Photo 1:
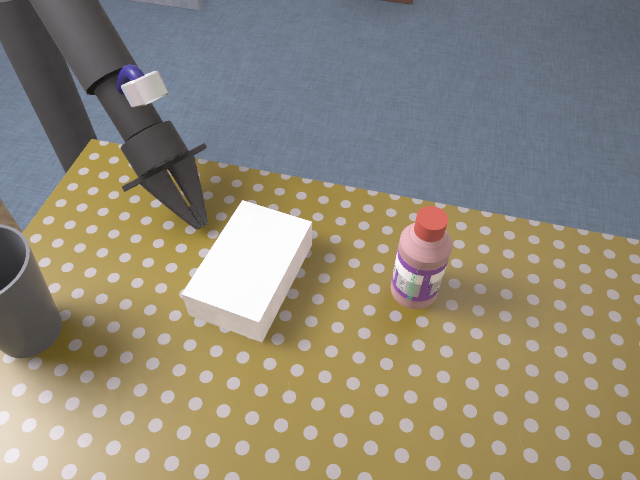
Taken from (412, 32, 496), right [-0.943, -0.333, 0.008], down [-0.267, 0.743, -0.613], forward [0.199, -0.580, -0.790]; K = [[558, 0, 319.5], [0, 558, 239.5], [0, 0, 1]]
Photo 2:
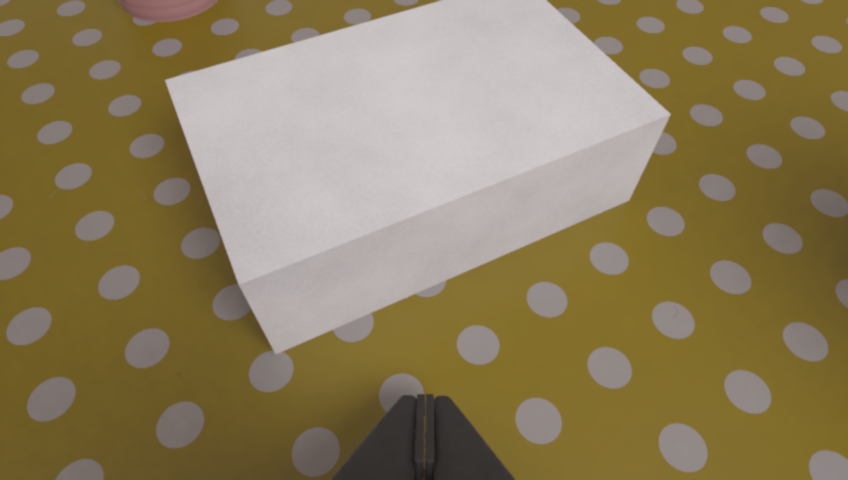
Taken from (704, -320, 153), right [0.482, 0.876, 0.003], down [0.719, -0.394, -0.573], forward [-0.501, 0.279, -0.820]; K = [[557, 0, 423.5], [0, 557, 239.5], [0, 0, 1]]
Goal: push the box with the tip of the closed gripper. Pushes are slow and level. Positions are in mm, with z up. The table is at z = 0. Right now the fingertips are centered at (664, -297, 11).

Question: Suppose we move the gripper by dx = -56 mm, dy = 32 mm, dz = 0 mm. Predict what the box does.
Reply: It slides along with almost no turn.
